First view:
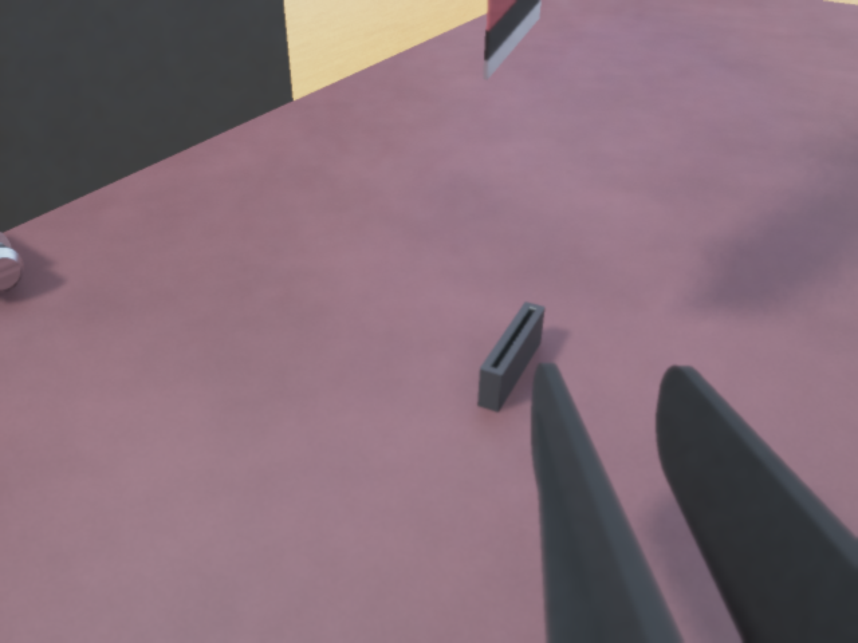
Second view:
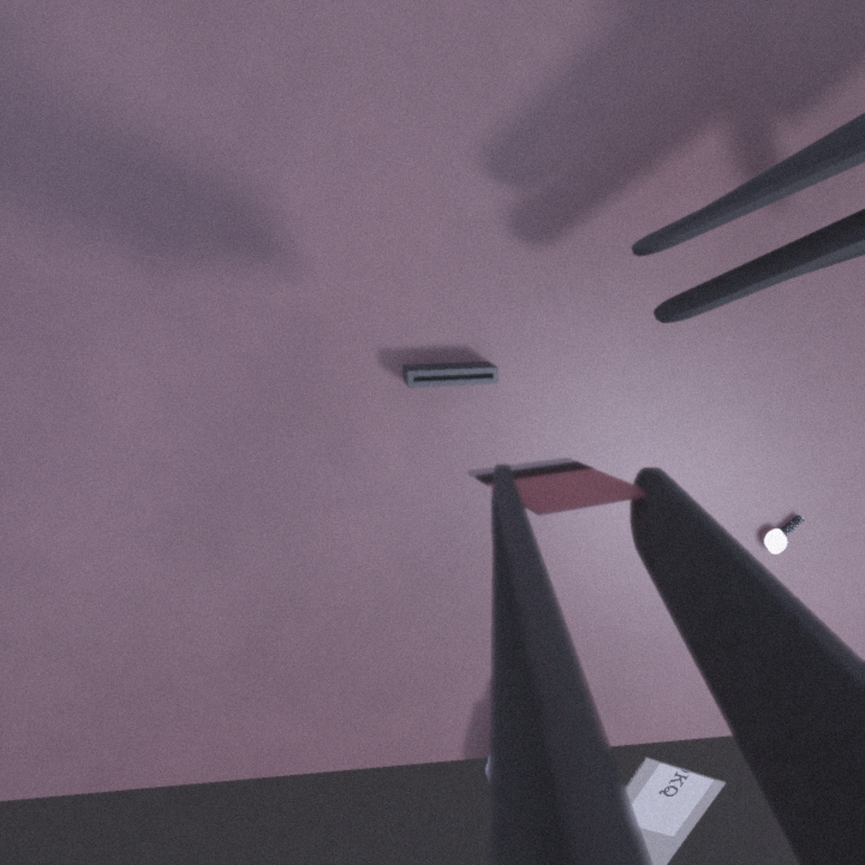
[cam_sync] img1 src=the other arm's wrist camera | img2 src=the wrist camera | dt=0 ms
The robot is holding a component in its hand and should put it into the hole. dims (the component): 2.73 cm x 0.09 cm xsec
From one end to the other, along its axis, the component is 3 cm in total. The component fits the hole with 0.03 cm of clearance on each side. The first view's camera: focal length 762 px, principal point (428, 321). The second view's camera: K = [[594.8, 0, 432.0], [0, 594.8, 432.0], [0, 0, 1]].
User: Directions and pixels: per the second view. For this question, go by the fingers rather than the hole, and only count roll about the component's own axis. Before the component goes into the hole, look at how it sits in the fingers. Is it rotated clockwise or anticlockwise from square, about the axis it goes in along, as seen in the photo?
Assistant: It's rotated anticlockwise from square.
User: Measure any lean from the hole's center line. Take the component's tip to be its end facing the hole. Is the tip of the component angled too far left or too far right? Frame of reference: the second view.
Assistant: Too far left
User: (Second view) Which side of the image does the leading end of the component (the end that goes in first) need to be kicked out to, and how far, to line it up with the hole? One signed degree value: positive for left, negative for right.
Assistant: -12.1°
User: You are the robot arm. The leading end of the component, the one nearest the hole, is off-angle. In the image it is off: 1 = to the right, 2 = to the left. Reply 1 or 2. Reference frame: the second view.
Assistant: 2
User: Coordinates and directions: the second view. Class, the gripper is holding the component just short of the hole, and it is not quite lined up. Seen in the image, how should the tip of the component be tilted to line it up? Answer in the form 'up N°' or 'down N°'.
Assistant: up 4.5°
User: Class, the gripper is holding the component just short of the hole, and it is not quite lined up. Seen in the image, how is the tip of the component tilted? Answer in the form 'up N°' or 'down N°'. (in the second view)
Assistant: down 4.5°
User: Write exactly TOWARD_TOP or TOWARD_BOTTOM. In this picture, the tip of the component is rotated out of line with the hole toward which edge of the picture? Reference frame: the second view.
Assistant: TOWARD_BOTTOM
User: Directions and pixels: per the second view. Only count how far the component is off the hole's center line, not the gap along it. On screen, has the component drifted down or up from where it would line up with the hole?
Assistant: Down
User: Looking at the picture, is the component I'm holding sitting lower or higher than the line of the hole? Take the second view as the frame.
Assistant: lower
